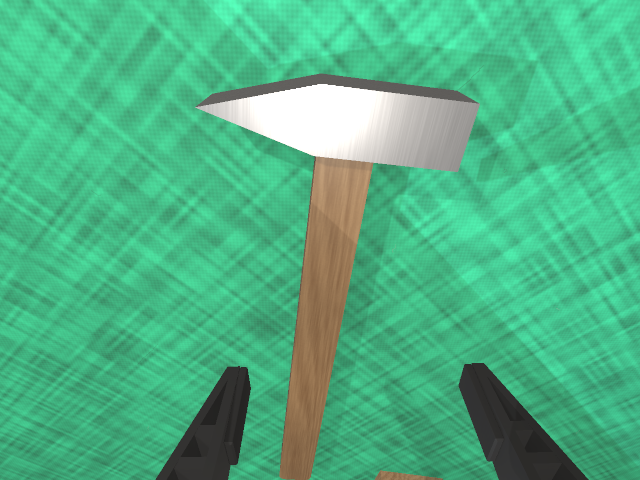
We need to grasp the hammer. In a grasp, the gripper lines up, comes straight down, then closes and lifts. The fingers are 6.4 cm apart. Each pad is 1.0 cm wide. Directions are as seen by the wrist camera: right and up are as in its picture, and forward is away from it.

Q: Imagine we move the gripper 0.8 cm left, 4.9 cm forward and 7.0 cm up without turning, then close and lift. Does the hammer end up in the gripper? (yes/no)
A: yes

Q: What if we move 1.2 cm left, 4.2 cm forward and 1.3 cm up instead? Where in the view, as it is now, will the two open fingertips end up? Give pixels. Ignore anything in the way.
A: (240, 307) and (394, 305)

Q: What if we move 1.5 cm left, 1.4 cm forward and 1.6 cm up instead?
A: (214, 314) and (402, 312)

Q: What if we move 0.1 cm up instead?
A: (250, 374) and (461, 372)

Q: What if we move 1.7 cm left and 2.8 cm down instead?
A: (192, 468) and (403, 465)

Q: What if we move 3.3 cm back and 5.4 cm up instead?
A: (220, 181) and (518, 177)

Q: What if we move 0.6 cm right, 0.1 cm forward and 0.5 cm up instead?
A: (270, 358) and (480, 356)

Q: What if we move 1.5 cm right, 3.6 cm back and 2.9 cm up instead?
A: (287, 299) and (597, 295)
